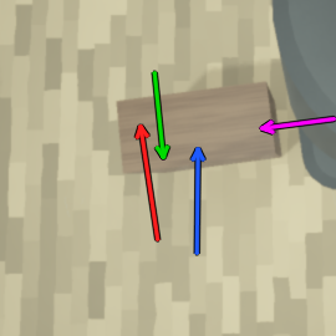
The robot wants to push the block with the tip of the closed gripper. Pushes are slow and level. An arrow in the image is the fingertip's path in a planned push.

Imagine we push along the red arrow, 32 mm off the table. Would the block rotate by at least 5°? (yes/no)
yes
